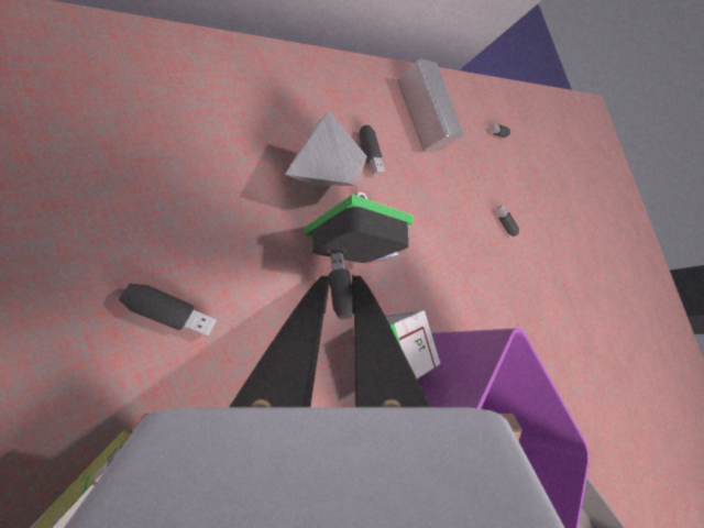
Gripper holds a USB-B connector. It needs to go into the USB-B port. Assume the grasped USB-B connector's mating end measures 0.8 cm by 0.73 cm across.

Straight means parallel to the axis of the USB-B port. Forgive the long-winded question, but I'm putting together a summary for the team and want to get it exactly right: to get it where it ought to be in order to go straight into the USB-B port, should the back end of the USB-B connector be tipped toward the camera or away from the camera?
Away
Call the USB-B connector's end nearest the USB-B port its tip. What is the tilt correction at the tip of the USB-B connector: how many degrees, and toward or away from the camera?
12° toward the camera
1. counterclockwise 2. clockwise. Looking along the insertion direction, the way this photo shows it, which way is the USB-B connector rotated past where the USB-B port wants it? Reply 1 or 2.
1
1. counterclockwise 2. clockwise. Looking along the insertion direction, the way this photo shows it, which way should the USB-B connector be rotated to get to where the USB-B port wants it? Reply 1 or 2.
2
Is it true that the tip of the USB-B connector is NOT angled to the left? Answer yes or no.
no
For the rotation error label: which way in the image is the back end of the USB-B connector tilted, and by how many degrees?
Right, 8°
